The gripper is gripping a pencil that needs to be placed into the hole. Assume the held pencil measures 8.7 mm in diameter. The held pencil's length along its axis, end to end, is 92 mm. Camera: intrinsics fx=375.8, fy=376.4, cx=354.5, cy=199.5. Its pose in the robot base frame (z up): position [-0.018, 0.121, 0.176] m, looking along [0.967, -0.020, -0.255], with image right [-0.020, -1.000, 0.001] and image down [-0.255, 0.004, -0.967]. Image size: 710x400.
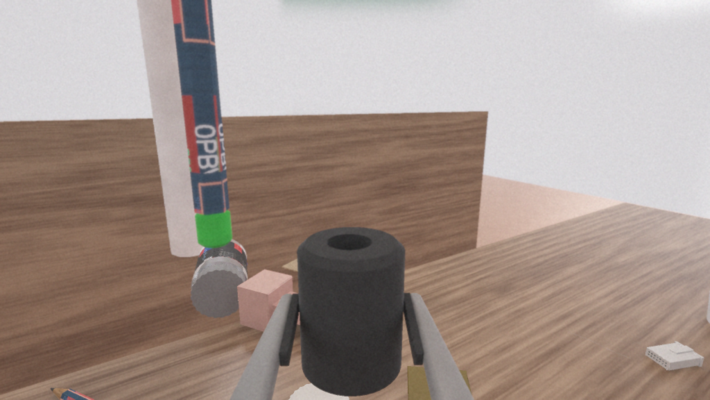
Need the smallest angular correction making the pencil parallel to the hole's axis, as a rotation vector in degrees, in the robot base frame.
[0, 0, 0]
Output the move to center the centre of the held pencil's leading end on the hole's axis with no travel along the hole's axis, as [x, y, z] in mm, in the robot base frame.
[13.7, -35.7, -0.1]
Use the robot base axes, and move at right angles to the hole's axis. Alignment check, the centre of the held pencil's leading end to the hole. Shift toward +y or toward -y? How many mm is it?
35.7 mm -y
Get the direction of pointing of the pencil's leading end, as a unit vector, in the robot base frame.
[0.00, 0.00, -1.00]
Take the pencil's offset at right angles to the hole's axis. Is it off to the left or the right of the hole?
left
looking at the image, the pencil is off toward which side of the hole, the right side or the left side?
the left side
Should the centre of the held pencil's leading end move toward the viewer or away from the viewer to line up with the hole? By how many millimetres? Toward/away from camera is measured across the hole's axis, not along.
7.5 mm away
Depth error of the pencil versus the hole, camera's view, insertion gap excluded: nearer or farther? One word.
nearer
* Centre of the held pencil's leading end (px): (215, 243)
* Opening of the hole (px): (349, 241)
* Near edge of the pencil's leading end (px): (213, 248)
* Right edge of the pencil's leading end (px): (228, 242)
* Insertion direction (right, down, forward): [0.00, 0.97, 0.25]
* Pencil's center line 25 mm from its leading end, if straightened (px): (206, 149)
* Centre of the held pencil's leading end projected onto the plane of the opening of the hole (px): (217, 260)
